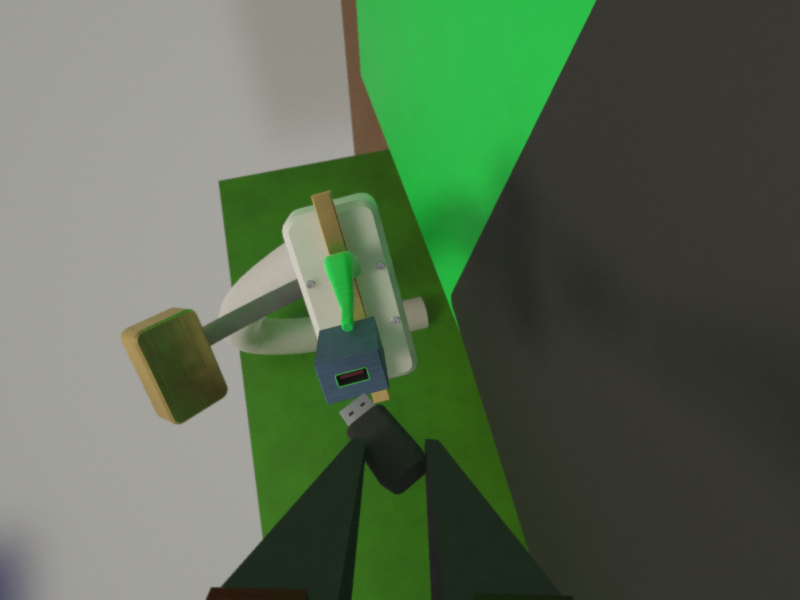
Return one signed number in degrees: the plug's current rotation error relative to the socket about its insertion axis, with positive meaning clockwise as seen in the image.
-16
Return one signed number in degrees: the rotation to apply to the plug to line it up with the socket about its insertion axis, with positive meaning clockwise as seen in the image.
16
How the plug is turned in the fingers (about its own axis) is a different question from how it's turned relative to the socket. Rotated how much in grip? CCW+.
+32°
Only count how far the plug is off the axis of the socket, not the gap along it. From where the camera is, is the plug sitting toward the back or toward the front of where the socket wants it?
back
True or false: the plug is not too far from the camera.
False
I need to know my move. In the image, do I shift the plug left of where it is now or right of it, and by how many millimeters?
Left of it, 0.7 mm
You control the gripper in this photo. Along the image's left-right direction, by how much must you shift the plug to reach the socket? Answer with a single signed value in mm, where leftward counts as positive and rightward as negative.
+0.7 mm
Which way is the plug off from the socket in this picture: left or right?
right
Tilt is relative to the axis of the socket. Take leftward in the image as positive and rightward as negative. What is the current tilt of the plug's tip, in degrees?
20°
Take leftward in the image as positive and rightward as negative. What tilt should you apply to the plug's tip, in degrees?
-20°
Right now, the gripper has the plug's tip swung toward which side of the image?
Left
